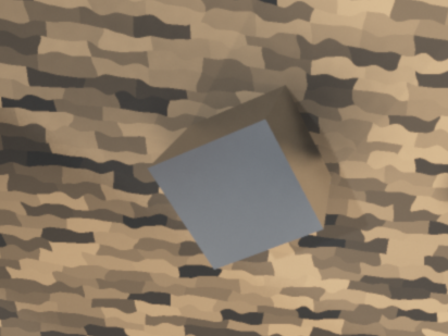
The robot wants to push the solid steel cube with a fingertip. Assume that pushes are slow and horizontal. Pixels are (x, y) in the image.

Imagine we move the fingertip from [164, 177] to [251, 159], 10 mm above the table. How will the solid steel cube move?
It slides along with almost no turn.
